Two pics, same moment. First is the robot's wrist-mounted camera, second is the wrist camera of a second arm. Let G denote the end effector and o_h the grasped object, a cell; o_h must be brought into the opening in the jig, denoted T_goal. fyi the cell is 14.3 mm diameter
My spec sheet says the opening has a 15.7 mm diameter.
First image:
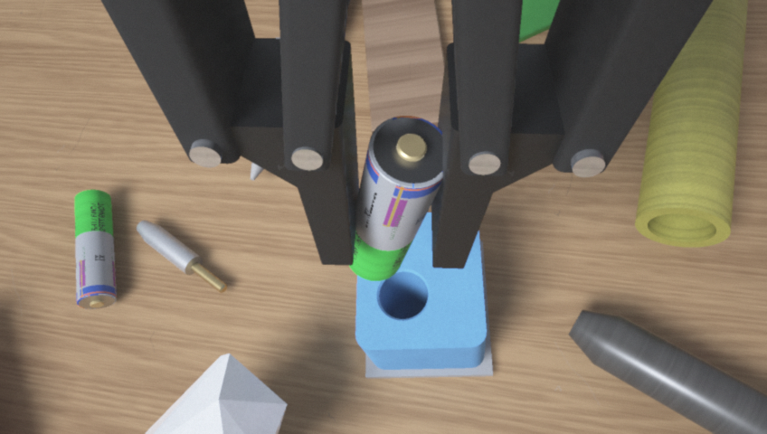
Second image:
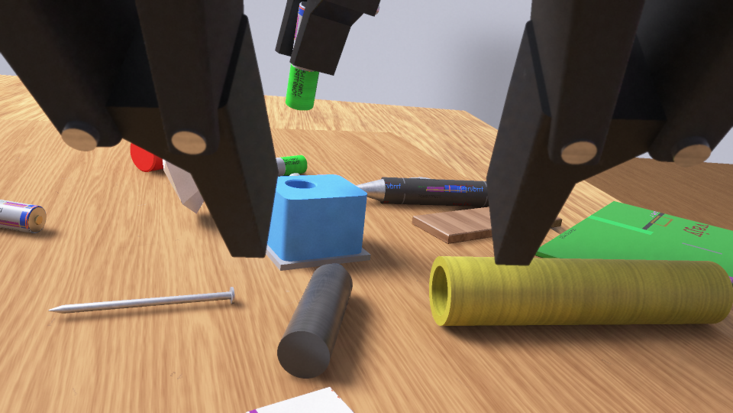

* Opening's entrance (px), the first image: (403, 294)
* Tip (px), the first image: (374, 254)
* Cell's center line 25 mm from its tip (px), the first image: (389, 212)
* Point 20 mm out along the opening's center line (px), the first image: (395, 272)
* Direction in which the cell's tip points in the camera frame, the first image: [-0.14, 0.41, 0.90]
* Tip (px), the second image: (299, 104)
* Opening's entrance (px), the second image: (301, 183)
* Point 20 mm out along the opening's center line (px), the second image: (303, 146)
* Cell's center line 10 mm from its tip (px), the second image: (302, 86)
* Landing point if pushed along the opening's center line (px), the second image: (294, 182)
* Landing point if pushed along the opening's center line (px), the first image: (394, 302)
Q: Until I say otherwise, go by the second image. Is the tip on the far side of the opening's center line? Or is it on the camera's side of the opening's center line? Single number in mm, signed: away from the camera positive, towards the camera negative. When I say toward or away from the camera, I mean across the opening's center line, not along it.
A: +1
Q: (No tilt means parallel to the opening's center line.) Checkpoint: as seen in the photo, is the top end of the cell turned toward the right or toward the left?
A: right
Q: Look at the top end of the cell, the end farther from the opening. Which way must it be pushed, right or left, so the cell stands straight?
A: Left
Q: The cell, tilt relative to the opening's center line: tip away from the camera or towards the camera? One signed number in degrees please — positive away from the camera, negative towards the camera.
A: +15
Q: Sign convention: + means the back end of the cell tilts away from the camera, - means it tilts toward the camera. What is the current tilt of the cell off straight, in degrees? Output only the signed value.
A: -15
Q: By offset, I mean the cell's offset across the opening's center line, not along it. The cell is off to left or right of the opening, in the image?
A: Left
